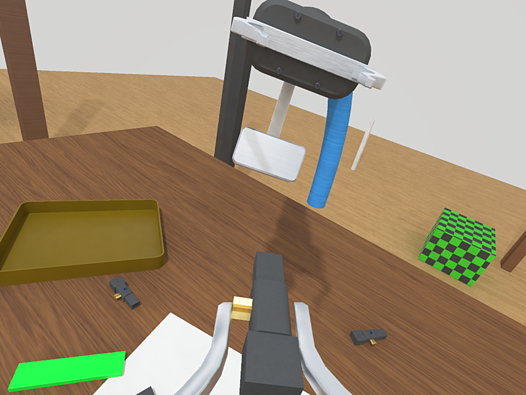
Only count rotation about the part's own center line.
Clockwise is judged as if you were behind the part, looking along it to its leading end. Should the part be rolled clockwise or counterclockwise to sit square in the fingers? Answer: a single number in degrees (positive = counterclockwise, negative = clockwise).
+12

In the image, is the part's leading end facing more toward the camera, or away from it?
Away
